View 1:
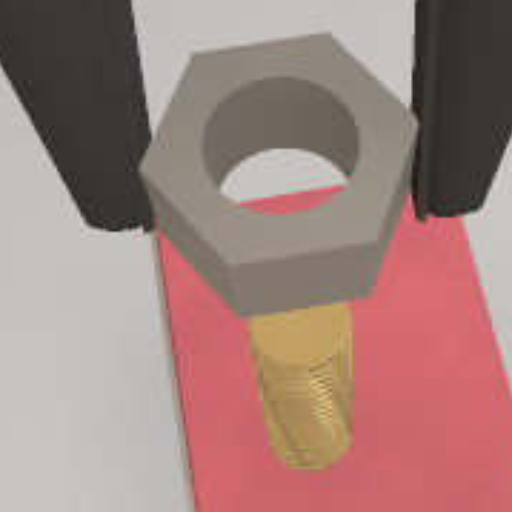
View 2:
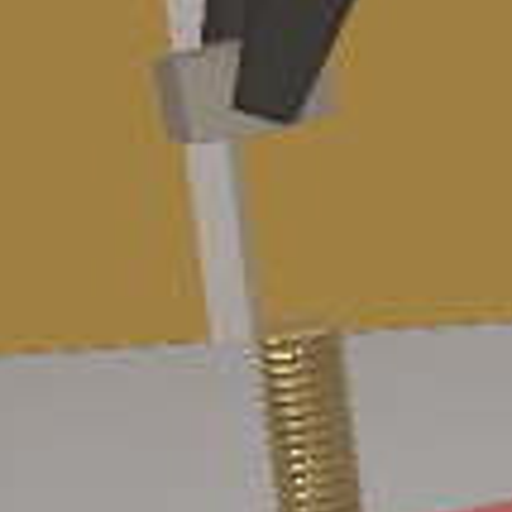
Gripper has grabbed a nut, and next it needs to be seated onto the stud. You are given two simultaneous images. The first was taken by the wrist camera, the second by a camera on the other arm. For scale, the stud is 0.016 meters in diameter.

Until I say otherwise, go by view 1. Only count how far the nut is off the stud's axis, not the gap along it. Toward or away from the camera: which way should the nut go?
Away from the camera
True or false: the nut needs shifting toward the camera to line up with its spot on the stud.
False
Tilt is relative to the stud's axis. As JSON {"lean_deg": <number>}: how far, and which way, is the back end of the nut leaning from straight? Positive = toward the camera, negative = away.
{"lean_deg": 4}
